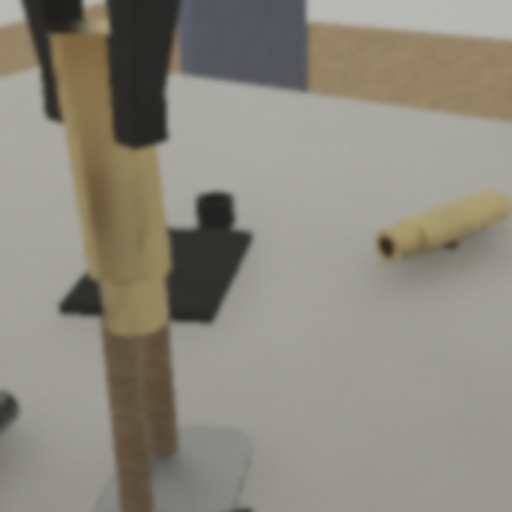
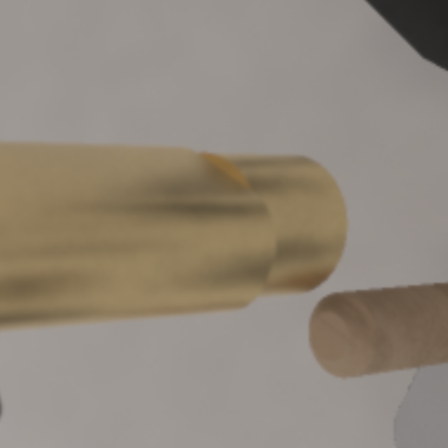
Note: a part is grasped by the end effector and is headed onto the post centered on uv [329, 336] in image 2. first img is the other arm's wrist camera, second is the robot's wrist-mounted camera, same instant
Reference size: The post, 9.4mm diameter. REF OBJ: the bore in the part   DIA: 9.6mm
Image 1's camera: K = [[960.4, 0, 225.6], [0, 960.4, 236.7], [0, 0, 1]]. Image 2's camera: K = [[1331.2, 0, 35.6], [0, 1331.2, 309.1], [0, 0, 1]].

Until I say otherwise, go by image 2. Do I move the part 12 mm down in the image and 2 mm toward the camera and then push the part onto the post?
Not yet. Tilt the part's rear end 3 degrees away from the camera, pivoting on its leading end. Then make that move, and guide it straight on.
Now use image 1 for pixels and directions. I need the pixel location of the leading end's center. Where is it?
[137, 321]
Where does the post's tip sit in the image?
[117, 311]
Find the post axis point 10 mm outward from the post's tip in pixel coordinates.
[113, 275]
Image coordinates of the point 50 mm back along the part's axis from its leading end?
[108, 123]
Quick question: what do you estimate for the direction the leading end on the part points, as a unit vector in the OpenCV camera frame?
[0.09, 0.91, 0.42]
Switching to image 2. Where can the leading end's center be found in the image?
[292, 224]
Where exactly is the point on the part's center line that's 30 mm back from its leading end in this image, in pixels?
[83, 230]
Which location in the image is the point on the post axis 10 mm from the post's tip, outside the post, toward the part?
[264, 344]
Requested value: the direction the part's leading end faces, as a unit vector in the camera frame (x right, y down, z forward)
[0.77, -0.06, 0.64]
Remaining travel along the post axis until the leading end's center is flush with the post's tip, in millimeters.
3 mm
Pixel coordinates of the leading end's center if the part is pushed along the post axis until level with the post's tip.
[308, 224]
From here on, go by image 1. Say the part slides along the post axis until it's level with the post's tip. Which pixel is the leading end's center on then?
[138, 330]
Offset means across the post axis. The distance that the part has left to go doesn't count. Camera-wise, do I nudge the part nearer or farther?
farther
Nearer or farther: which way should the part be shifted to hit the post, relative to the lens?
Farther
